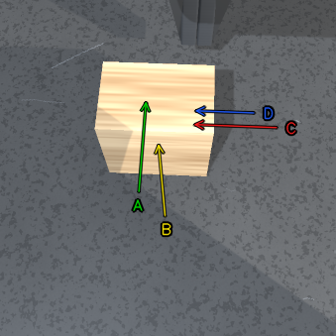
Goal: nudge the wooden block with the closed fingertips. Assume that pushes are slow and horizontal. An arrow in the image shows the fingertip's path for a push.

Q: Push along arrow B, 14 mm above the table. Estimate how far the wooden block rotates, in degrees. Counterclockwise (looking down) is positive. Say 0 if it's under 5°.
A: 0
